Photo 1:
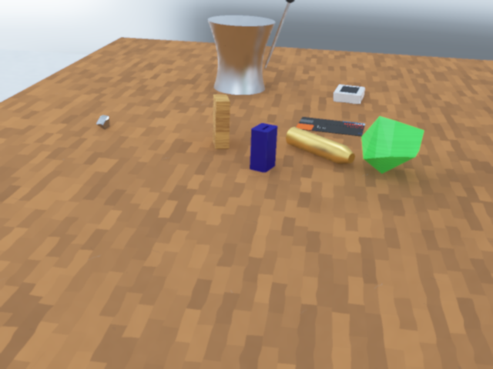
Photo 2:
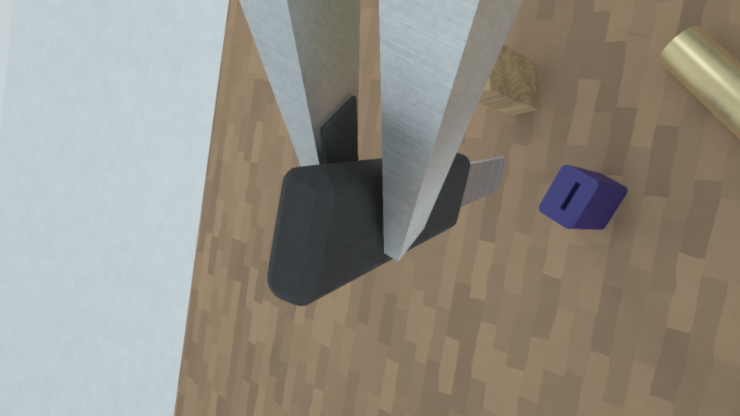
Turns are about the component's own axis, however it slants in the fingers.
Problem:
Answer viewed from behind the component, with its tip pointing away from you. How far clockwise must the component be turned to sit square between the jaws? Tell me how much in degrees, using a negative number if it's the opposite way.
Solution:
14

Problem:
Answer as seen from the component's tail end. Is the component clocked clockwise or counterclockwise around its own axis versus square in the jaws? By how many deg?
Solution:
counterclockwise, 14 deg

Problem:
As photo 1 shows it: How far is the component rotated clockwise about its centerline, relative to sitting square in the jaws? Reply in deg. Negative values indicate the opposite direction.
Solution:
-14
